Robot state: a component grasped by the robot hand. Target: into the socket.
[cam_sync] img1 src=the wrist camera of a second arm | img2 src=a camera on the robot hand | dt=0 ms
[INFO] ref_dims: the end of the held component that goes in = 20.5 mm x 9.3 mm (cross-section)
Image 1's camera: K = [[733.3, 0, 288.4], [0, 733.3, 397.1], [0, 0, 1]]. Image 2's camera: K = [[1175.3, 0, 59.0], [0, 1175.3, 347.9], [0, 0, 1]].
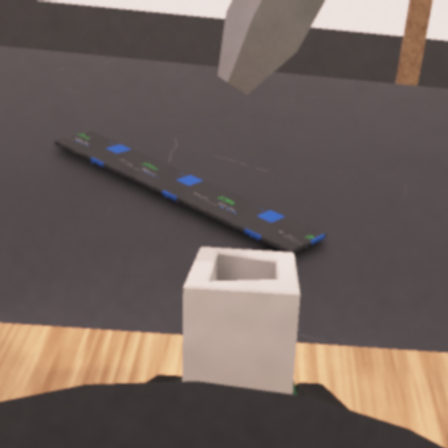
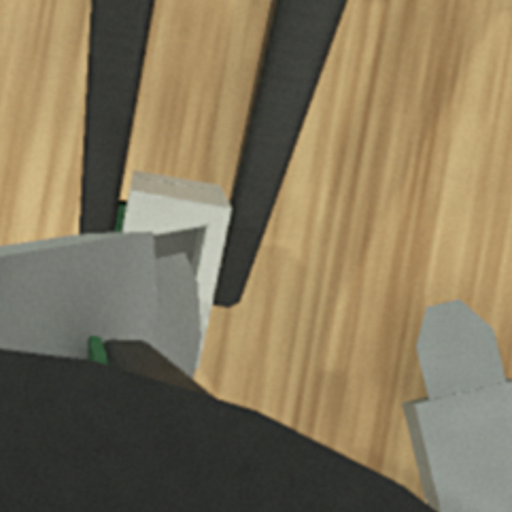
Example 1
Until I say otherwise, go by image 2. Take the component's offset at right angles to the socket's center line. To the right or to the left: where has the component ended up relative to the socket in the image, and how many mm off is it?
To the right, 4 mm
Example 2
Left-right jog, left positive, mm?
4 mm
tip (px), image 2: (188,310)
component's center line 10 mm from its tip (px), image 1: (264,28)
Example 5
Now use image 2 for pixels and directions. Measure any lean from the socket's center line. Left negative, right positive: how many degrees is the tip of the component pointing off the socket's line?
28°
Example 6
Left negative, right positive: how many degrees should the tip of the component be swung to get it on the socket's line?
-28°
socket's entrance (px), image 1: (245,267)
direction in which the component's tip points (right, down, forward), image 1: [-0.52, 0.80, 0.30]
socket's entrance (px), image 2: (164,281)
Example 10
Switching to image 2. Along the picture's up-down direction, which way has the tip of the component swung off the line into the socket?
Downward
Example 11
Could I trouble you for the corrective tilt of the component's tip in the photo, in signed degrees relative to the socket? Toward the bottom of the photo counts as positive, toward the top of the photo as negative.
-3°
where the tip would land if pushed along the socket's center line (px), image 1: (226,268)
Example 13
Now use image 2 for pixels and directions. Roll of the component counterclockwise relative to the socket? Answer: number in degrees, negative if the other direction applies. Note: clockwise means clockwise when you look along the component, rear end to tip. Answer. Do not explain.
+16
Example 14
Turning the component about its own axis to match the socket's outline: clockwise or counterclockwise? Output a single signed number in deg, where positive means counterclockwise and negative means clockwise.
-16
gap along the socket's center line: 31 mm
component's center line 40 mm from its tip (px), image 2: (60,349)
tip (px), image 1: (233,85)
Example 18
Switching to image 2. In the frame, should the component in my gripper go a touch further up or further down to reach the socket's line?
down
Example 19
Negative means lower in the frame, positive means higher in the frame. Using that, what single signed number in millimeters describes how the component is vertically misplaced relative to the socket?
+1 mm
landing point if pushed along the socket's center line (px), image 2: (184,275)
